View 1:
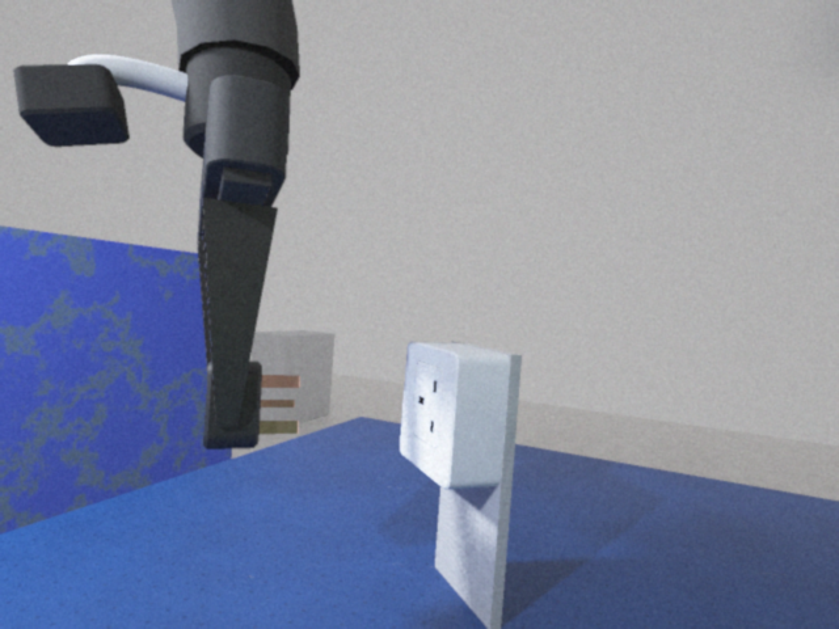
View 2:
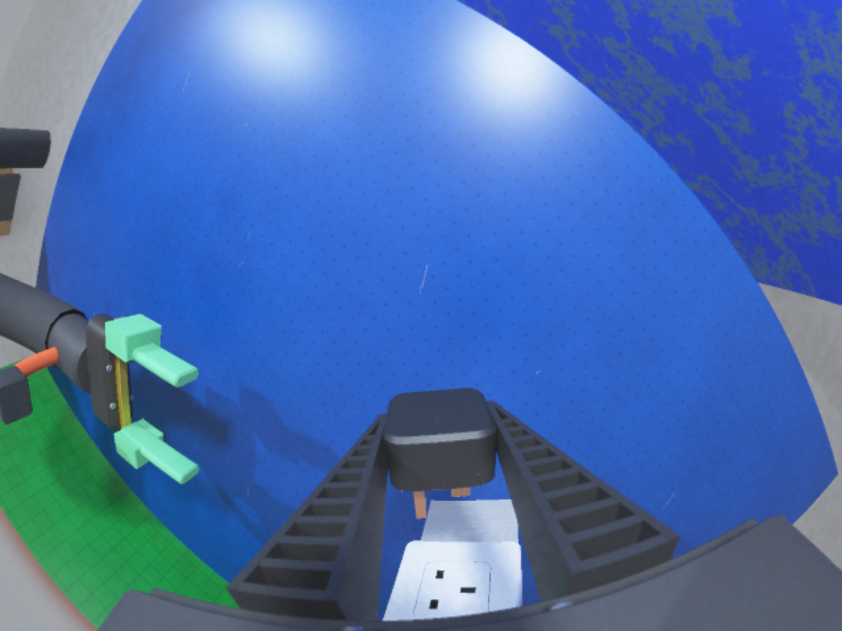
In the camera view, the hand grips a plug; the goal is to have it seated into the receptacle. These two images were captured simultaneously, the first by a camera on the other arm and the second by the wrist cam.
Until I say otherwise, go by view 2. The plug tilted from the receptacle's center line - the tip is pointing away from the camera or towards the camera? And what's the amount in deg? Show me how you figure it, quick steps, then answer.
If it were straight, the plug would be seen about 50° from end-on
It's seen about 50° from end-on
Its back end leans 50 - 50 = 0°
Answer: 0 degrees
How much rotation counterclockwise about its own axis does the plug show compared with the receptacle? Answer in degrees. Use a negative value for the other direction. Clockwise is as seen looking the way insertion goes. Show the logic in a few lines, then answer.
Across its tip, its midline runs from [416, 497] to [469, 493]
Matched to the receptacle, that would run from [417, 494] to [469, 496]
So it's rolled about 11° counterclockwise
Answer: 11
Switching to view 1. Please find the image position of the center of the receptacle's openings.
[426, 403]
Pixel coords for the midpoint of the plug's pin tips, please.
[295, 403]
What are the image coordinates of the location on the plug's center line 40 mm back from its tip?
[212, 403]
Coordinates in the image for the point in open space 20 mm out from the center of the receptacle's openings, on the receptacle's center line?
[393, 403]
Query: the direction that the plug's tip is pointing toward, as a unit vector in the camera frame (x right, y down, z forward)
[0.94, 0.06, 0.35]
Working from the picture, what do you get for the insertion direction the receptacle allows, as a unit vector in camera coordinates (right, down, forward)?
[0.92, 0.06, 0.39]
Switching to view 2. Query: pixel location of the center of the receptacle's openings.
[454, 589]
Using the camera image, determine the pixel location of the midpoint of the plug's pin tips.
[443, 495]
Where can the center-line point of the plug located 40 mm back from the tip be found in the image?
[438, 416]
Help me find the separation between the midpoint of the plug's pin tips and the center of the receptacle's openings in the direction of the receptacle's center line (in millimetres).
73.0 mm
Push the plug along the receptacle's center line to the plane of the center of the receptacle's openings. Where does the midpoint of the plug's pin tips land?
[454, 589]
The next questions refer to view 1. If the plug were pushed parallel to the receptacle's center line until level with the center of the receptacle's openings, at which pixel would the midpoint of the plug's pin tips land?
[426, 403]
